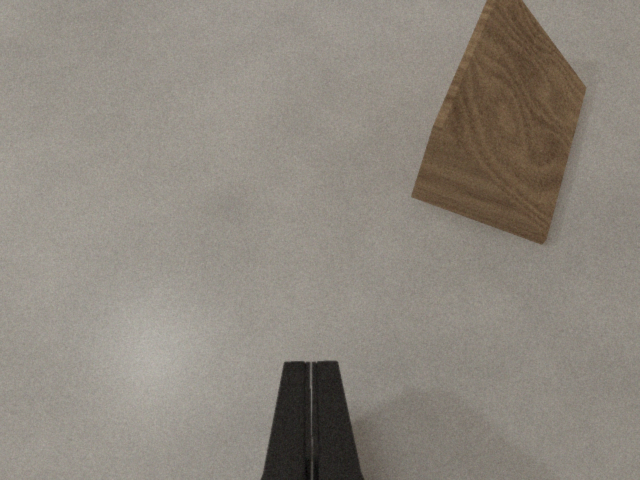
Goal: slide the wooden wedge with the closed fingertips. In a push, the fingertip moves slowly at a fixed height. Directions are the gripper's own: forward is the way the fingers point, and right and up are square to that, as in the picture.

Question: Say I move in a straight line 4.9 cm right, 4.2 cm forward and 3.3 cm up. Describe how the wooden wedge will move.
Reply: It slides, and turns counterclockwise by about 10° (seen from above).
